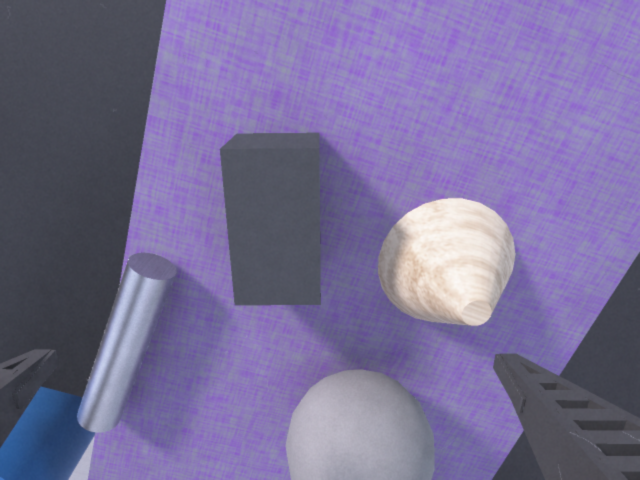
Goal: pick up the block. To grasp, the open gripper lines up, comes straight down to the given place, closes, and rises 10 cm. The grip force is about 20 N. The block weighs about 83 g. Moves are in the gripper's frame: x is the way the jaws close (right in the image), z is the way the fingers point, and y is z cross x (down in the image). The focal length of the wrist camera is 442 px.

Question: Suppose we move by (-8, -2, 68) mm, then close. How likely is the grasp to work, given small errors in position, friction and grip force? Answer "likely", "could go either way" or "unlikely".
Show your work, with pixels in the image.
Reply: Open fingertips: (131, 243) and (411, 246)
Their height above the table: 43 mm
Way in: clear.
Between the pads: nothing. They close 6 mm short of it.
Answer: unlikely
